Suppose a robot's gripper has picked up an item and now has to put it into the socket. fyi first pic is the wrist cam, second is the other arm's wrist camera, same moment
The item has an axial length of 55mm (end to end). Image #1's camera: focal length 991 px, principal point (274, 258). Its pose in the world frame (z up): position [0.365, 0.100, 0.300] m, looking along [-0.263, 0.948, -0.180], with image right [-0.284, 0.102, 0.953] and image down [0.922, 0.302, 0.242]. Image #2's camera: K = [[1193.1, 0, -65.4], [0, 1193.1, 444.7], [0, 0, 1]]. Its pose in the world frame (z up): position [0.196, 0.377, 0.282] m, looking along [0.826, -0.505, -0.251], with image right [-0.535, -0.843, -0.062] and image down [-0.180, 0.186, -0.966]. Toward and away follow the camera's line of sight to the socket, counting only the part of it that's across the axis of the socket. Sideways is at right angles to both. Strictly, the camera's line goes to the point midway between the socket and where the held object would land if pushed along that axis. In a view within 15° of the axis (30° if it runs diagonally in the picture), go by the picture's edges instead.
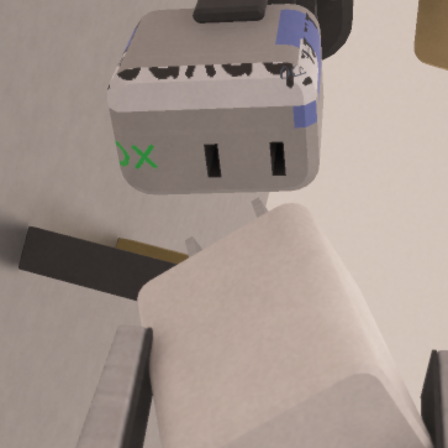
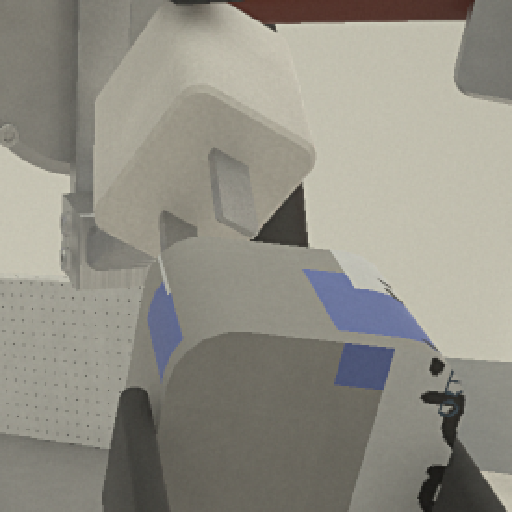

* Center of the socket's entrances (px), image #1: (245, 160)
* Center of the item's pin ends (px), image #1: (230, 230)
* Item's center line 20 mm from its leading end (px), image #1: (253, 302)
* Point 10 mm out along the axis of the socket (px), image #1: (240, 187)
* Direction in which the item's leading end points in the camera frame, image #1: [-0.21, -0.55, 0.81]
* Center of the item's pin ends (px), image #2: (209, 259)
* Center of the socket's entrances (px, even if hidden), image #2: (203, 347)
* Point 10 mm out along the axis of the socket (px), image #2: (194, 316)
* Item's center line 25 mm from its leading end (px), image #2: (199, 168)
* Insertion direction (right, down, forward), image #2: [-0.08, 0.46, -0.88]
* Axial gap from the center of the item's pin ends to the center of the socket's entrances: 31.0 mm
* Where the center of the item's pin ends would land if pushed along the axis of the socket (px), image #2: (242, 344)
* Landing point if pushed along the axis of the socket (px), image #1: (247, 139)
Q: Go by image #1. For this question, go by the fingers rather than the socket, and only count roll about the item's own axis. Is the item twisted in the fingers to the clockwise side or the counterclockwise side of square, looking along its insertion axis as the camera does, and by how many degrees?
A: the counterclockwise side, 31 degrees
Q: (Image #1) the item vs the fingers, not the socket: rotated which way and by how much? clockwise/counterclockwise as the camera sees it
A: counterclockwise, 31°
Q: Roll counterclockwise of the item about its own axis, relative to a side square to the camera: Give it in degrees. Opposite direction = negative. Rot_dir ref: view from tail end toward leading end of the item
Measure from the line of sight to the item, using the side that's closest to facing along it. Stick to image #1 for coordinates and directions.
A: 15
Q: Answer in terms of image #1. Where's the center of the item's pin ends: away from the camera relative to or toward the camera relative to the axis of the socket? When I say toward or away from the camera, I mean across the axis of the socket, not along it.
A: Toward
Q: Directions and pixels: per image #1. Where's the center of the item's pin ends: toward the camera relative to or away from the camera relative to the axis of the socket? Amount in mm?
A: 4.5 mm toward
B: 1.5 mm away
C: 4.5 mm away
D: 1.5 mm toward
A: A
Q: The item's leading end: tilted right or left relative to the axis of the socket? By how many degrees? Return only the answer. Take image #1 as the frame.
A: 15° left
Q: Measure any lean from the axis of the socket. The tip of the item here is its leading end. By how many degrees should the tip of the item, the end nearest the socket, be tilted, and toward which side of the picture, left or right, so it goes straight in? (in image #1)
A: 15° to the right
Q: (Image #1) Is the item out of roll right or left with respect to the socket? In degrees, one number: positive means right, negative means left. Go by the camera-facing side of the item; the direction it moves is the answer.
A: -24
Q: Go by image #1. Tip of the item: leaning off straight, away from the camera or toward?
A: Away
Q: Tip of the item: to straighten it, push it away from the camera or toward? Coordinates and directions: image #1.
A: Toward
